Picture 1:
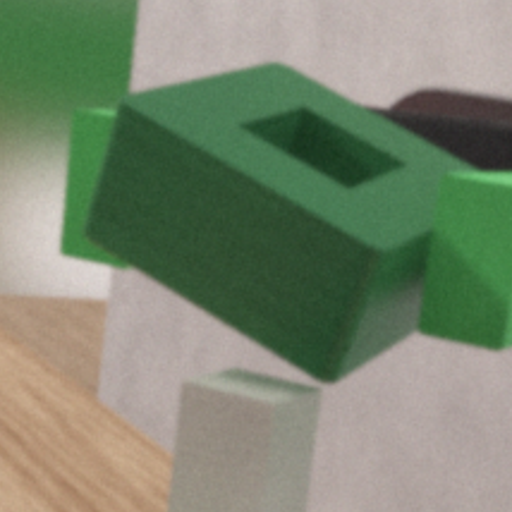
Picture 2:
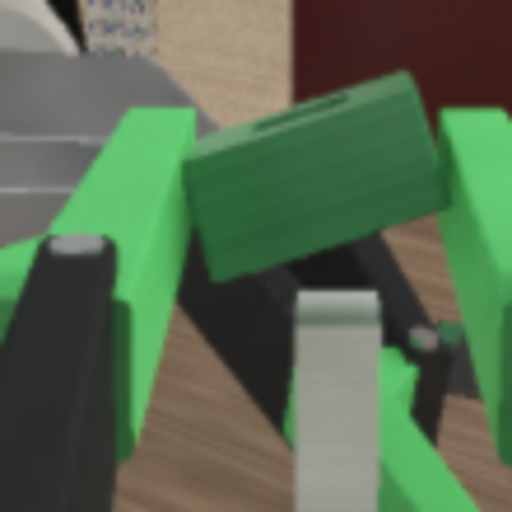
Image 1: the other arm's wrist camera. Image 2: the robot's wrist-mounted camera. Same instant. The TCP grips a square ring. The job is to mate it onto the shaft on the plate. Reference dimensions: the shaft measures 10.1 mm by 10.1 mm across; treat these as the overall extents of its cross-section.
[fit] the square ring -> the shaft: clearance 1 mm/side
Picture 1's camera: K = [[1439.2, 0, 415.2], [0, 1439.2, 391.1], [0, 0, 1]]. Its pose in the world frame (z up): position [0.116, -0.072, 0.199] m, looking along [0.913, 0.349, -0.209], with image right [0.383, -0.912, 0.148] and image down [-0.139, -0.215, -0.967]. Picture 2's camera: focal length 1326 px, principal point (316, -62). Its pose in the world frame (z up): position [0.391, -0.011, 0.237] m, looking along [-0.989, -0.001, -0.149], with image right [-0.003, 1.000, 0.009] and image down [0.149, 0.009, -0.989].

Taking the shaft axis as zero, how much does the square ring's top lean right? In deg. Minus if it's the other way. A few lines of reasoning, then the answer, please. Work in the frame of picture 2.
Lower end at (334, 223)
10 mm back along its center line: (309, 143)
If it were straight, that would be at (335, 142)
The difference has a component of 26.5 px left
At about 8.35 px/mm, that's 26.5 / 8.35 = 3.2 mm
Its top leans asin(3.2 / 10) = 19° that way, so its lower end points right
Final answer: -19
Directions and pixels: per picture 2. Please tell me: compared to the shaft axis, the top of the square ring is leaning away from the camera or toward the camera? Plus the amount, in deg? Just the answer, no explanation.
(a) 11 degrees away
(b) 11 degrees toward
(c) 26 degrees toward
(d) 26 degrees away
a
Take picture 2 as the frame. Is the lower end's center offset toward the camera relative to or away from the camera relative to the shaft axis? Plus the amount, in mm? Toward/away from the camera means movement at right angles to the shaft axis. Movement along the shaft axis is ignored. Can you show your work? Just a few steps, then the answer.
Picture 2: lower end at (334, 223), shaft at (337, 307)
Picture 1: lower end at (279, 272), shaft at (253, 384)
Let g be the gap along the axis, d the offset away from picture 2's camera, and s the offset to the right in picture 2
s ≈ -0.5 mm
In picture 2 it looks 9.6 mm out along the axis: 0.91 g + 0.41 d = 9.6
In picture 1 it looks 11.0 mm out along the axis: 0.98 g - 0.19 d + 0.1 s = 11.0
Solving: g = 11.1 mm, d = -1.1 mm
Final answer: Toward, 1.1 mm
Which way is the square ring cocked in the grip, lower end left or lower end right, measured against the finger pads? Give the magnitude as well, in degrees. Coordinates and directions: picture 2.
Right, 18 degrees
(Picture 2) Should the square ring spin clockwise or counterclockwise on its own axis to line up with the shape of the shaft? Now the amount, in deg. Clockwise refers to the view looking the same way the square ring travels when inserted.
0 degrees
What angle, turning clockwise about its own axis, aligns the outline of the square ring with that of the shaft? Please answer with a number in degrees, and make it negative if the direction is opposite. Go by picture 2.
0
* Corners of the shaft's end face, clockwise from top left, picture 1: (181, 380), (234, 367), (322, 388), (275, 403)
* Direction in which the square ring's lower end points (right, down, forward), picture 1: [-0.35, 0.81, 0.47]
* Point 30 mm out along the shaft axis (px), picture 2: (340, 66)
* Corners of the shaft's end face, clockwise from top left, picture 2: (297, 290), (377, 291), (380, 326), (295, 325)
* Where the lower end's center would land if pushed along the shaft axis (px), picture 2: (333, 312)
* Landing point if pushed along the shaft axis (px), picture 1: (264, 384)
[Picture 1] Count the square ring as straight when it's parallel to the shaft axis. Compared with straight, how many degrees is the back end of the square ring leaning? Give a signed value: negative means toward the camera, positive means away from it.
-18°
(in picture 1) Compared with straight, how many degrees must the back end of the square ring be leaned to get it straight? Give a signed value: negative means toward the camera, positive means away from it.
+18°
